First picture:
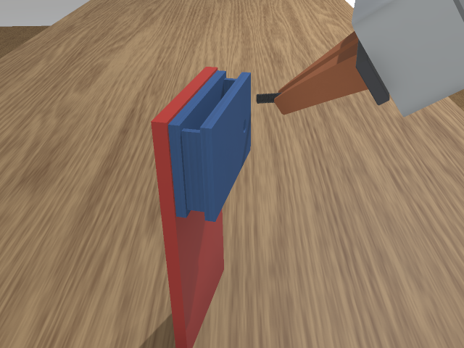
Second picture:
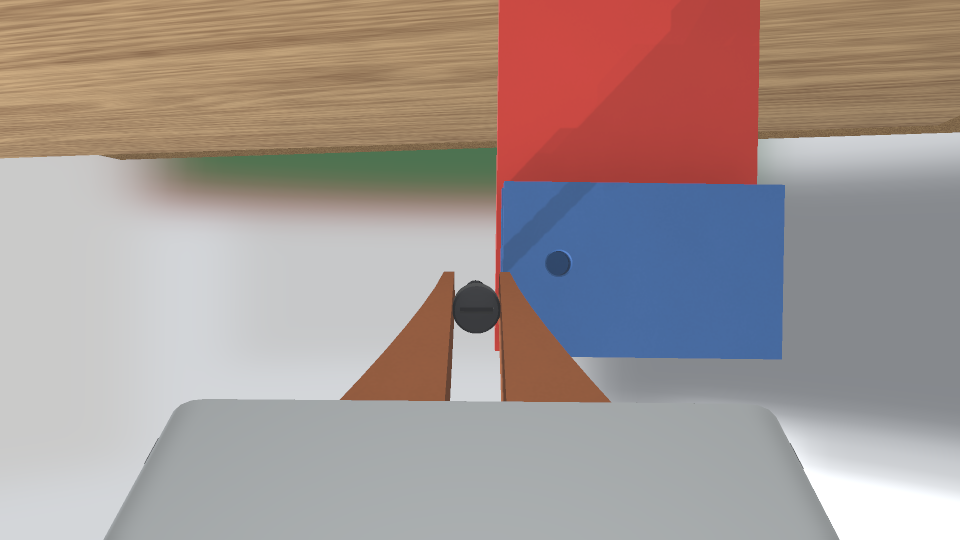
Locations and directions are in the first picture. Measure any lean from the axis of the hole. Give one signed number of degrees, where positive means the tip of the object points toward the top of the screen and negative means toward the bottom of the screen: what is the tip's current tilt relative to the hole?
-7

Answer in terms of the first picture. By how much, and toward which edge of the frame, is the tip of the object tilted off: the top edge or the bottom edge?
7° toward the bottom edge

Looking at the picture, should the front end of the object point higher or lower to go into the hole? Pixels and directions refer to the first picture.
higher

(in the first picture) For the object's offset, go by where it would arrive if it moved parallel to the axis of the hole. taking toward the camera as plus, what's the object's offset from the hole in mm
-18.4 mm

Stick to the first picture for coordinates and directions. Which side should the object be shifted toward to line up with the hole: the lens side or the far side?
the lens side

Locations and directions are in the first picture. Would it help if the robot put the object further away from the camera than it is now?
No

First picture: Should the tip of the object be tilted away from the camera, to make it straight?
No

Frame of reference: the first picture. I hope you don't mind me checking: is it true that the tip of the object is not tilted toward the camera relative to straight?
Yes

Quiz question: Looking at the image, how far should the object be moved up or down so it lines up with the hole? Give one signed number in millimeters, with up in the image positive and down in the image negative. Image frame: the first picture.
-16.2 mm

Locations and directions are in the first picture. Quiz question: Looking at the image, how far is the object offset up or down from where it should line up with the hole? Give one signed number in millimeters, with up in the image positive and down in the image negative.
+16.2 mm

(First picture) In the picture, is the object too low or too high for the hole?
It's too high in the picture.
